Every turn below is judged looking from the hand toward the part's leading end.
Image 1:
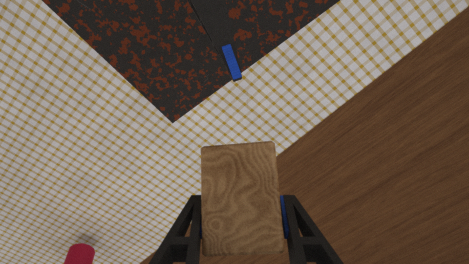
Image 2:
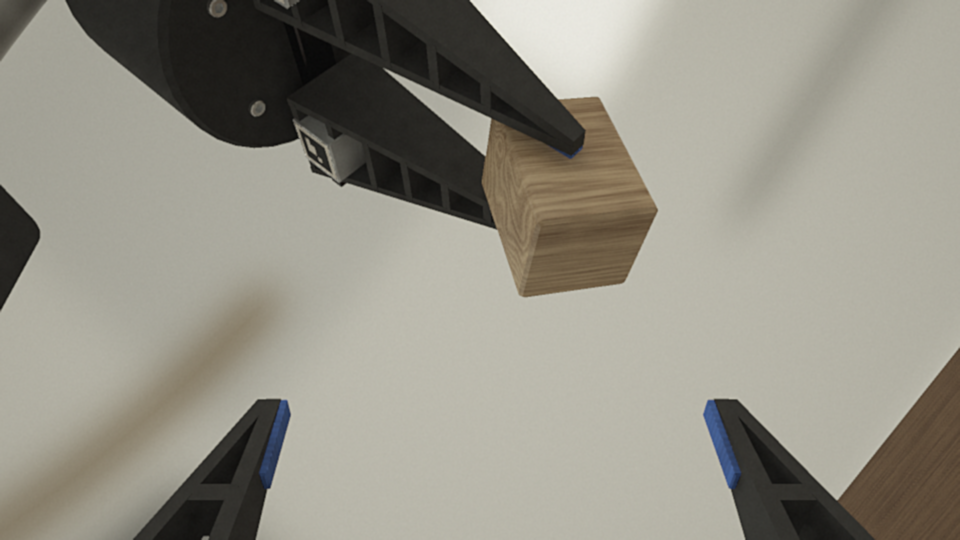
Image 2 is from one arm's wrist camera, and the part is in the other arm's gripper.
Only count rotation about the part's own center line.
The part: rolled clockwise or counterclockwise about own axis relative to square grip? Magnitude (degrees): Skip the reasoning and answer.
counterclockwise, 8 degrees
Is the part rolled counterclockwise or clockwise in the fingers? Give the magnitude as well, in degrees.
counterclockwise, 8 degrees
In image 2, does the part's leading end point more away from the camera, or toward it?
toward
